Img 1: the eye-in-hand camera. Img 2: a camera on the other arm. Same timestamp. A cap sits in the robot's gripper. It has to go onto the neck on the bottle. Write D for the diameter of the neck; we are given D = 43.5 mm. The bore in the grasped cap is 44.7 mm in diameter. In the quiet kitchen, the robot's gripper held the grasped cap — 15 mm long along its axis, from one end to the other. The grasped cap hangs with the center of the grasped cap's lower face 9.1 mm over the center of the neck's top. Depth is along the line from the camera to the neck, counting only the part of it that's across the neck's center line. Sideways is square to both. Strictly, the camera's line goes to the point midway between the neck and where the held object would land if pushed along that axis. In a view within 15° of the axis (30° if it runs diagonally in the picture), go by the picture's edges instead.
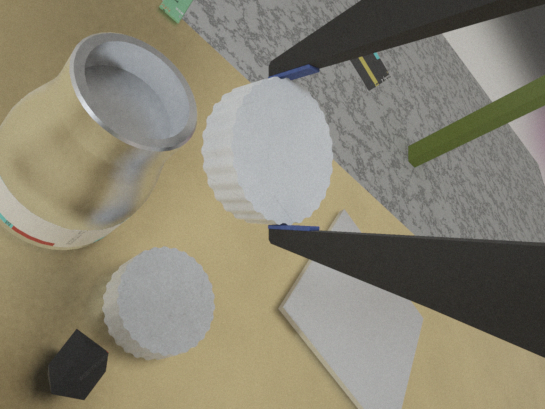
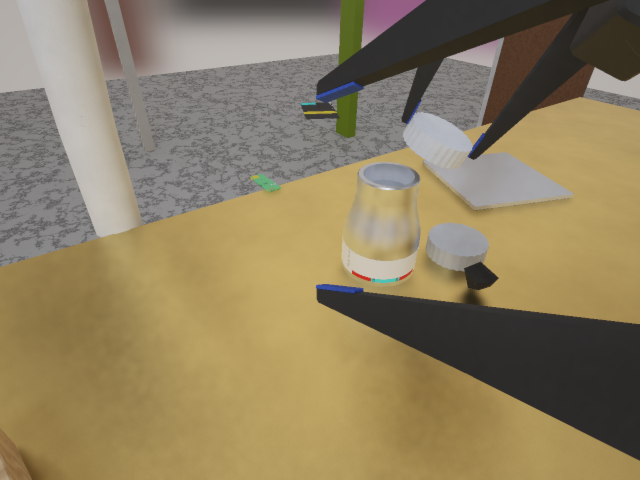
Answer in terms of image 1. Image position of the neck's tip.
(141, 89)
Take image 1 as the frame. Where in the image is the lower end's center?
(258, 155)
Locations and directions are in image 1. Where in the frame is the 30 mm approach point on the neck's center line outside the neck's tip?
(192, 29)
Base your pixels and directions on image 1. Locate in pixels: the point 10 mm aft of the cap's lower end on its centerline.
(278, 153)
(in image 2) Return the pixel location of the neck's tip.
(388, 174)
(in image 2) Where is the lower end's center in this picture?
(431, 148)
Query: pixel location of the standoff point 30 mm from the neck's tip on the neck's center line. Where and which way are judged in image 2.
(394, 132)
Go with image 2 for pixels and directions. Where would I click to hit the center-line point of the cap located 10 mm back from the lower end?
(439, 136)
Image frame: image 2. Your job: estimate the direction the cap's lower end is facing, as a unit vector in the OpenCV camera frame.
[-0.36, 0.67, 0.65]
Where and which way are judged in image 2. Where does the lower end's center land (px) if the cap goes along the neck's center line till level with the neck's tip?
(429, 159)
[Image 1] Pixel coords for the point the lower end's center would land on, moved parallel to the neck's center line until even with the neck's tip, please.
(242, 166)
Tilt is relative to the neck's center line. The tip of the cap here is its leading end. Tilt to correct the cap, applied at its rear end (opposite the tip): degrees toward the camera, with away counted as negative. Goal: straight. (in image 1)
-15°
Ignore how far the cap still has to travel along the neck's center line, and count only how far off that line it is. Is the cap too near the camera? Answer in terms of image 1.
No
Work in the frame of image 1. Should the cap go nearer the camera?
Yes
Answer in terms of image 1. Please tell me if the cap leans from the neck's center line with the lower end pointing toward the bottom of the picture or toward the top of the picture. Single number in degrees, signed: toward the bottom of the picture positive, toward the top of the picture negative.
-16
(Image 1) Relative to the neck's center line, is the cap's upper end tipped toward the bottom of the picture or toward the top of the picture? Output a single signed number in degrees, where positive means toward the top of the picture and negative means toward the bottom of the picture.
-16
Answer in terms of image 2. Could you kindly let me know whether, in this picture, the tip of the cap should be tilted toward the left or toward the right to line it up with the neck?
The tip should be tilted toward the right.
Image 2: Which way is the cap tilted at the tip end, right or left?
Left
